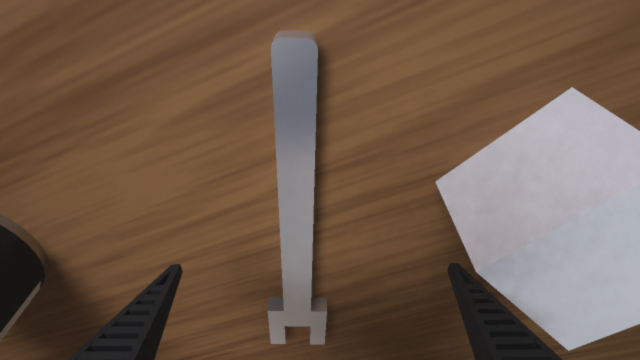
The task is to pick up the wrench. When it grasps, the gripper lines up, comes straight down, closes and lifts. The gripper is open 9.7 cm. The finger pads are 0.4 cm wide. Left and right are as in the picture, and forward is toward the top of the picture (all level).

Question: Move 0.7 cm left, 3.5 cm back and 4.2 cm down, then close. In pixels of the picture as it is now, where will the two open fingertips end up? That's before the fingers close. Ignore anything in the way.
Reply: (209, 248) and (396, 247)

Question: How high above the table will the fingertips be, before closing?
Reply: 0.3 cm

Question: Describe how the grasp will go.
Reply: It's held firmly, and lifts cleanly.

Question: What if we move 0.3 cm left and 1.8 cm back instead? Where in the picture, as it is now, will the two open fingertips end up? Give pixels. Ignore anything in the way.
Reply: (183, 298) and (430, 296)

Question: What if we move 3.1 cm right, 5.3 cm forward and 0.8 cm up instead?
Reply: (246, 156) and (621, 155)

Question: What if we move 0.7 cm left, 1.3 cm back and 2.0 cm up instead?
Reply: (152, 340) and (438, 338)

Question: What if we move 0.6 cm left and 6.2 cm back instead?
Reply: (199, 355) and (406, 354)

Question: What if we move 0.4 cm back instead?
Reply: (184, 275) and (446, 274)

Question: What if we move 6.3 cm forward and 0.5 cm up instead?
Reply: (116, 114) and (508, 113)
